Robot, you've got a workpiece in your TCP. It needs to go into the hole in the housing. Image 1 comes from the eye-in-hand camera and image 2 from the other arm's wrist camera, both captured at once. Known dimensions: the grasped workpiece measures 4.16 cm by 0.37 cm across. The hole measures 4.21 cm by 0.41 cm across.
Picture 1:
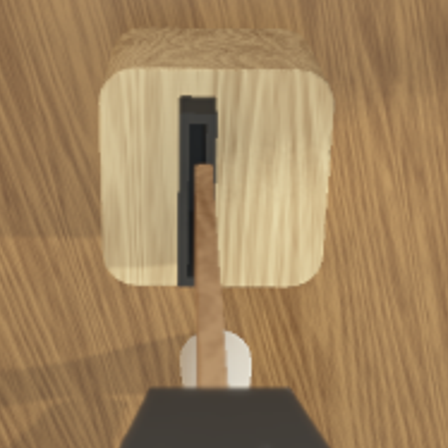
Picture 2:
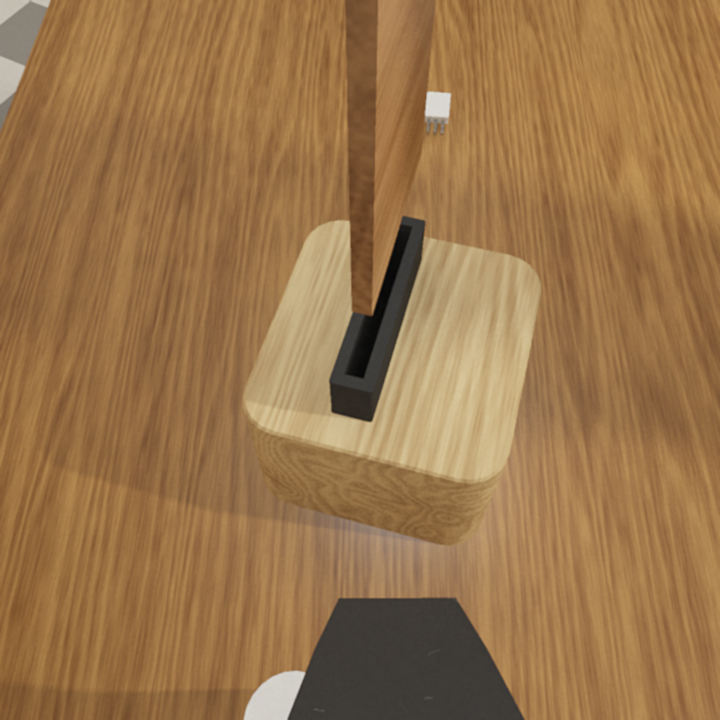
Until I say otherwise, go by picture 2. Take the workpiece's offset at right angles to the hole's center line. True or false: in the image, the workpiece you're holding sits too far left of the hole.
False
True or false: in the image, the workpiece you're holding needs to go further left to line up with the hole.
True
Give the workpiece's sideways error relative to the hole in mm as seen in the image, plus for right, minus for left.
+1.2 mm
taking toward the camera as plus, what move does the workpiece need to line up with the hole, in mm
-0.8 mm
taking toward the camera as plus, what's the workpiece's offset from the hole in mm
+0.8 mm
